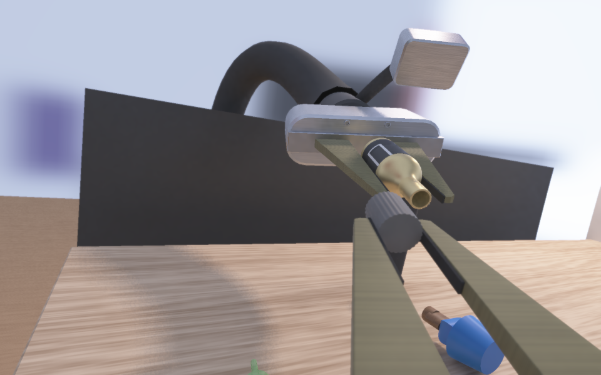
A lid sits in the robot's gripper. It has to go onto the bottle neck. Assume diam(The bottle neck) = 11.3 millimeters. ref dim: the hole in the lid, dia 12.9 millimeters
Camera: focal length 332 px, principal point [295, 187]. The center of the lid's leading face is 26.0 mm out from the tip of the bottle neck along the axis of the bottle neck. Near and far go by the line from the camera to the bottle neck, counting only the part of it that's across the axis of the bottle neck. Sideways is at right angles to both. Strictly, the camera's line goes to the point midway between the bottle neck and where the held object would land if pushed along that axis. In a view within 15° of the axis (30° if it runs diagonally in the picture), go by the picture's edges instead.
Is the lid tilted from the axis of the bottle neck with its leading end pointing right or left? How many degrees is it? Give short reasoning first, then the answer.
Leading end at [384, 209]
20 mm back along its center line: [399, 233]
If it were straight, that would be at [400, 233]
The difference has a component of 0.6 px left
At about 2.73 px/mm, that's 0.6 / 2.73 = 0.2 mm
Its rear end leans asin(0.2 / 20) = 1° that way, so its leading end points right
Answer: right, 1 degree
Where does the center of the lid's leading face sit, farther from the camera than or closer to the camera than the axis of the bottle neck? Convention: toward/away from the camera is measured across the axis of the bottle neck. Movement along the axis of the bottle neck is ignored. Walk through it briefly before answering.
Leading end at [384, 209], bottle neck at [420, 199]
Gap along the axis ≈ 26.0 mm
Pushed straight on, it lands at [369, 186]
Its miss has a component of 41.2 px closer to the camera
Scale that way ≈ 1.75 px/mm
Offset = 41.2 / 1.75 = 23.5 mm
Answer: closer
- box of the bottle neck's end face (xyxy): [409, 189, 431, 209]
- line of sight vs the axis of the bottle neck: 33 degrees
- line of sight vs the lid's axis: 31 degrees
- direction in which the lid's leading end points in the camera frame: [-0.04, -0.38, 0.92]
